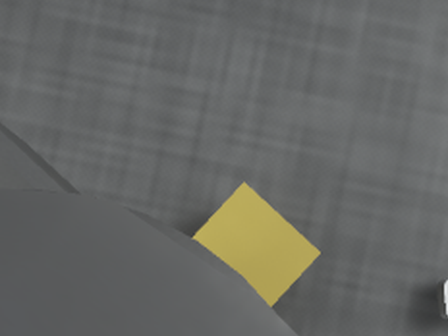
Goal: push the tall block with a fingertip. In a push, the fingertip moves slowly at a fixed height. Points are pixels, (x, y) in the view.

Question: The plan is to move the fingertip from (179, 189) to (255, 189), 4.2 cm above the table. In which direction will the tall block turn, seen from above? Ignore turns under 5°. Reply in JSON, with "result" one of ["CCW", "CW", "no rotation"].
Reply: {"result": "CW"}
